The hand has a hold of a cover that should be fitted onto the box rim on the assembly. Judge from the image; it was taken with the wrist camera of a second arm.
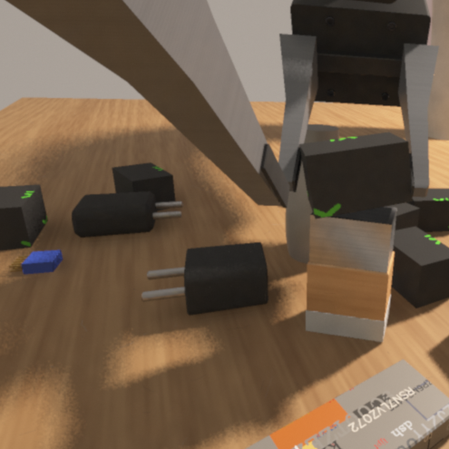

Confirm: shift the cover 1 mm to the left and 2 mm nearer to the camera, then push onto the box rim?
No. Tilt the cover's top 10° to the right, pivoting on its leading end. Turn it 23° clockwise, as seen from its top. Then make that move, and slide it straight on.
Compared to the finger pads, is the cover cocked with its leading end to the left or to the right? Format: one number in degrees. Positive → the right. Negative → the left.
9
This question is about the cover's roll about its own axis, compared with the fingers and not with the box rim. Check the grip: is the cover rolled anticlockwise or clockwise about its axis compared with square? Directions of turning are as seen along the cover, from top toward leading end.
Anticlockwise
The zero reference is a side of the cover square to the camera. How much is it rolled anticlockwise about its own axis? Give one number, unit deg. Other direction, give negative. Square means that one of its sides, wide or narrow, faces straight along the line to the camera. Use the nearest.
10
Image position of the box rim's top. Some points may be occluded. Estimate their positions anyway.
[355, 211]
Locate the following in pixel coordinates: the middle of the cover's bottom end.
[358, 200]
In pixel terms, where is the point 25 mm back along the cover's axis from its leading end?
[351, 143]
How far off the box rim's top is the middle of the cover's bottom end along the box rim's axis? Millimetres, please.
4 mm
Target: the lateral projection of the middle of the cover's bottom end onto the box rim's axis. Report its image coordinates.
[356, 202]
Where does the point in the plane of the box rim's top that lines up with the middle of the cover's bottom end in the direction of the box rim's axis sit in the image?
[357, 209]
